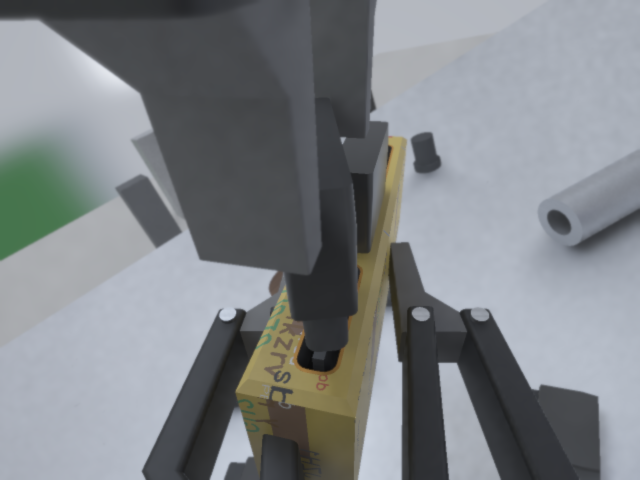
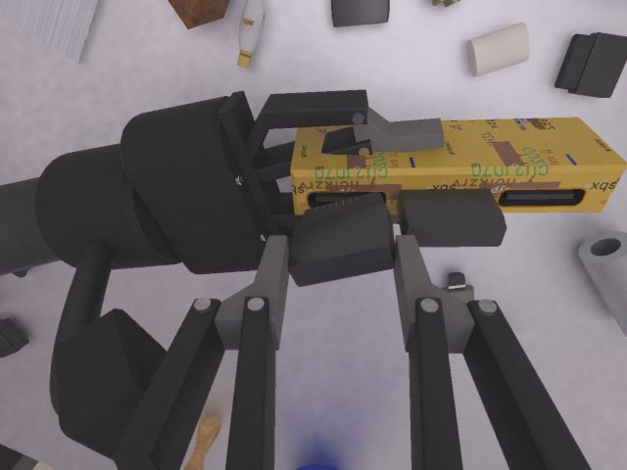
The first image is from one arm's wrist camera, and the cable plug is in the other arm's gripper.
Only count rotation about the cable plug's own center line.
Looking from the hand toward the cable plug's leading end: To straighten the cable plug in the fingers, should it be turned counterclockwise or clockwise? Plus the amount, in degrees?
Clockwise, 18.0°
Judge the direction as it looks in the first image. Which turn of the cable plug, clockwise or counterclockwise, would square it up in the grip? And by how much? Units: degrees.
Clockwise, 18.0°
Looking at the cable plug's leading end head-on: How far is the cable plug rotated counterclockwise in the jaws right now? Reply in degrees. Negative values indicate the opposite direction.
-18.0
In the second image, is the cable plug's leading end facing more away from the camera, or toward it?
Away
